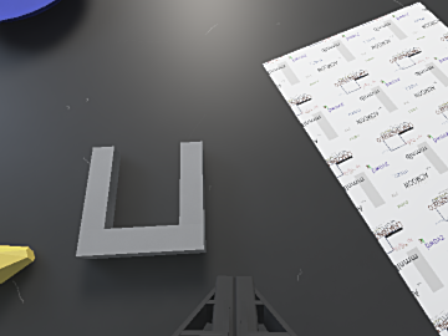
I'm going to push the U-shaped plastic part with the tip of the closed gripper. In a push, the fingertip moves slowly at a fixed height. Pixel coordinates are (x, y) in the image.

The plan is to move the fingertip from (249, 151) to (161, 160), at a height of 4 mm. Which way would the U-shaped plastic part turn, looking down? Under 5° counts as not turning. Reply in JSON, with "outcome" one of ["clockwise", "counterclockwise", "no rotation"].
{"outcome": "counterclockwise"}
